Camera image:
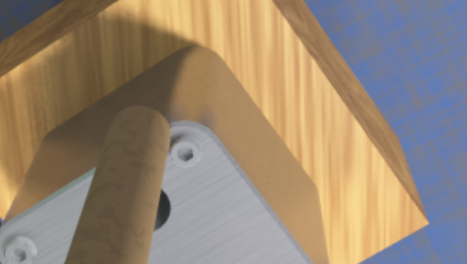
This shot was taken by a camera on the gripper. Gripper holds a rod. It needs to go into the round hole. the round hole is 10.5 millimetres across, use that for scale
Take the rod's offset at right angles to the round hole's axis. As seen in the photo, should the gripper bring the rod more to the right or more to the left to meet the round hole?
It should bring it more to the right.
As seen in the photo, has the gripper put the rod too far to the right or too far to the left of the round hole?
It has put it too far to the left.
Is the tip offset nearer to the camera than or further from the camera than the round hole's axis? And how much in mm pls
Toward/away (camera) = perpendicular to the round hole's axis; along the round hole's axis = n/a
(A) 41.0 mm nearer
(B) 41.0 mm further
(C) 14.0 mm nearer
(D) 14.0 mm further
C
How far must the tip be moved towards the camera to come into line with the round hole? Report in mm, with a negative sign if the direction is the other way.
-14.0
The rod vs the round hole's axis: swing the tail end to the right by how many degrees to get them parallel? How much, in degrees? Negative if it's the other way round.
0.0
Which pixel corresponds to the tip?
[139, 133]
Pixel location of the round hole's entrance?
[140, 207]
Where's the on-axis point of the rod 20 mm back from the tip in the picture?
[122, 203]
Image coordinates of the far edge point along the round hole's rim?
[134, 233]
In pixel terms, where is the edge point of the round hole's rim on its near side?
[146, 181]
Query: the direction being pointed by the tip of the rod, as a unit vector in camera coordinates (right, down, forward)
[0.00, -0.27, 0.96]
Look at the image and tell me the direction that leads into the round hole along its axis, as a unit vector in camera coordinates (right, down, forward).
[0.00, -0.27, 0.96]
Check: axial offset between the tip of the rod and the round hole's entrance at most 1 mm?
Yes
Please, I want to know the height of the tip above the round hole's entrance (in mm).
0.2 mm
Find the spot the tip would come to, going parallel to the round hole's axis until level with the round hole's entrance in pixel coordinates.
[140, 133]
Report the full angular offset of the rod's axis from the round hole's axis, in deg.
0.0 degrees
